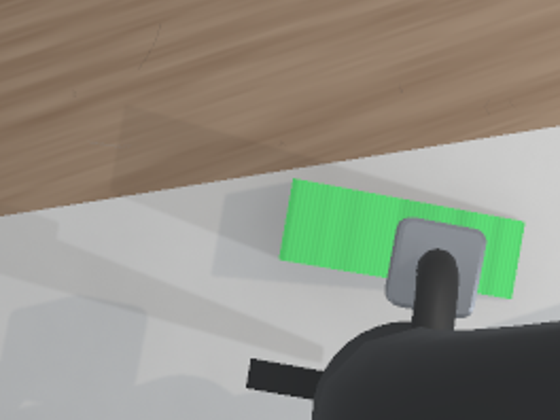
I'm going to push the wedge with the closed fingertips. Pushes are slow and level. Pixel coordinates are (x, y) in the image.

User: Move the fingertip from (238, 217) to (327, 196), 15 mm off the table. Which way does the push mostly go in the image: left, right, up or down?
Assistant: right

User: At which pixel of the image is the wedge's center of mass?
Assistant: (370, 234)

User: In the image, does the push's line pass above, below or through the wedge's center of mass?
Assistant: Above it

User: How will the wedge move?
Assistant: It slides, and turns clockwise by about 15° (seen from above).
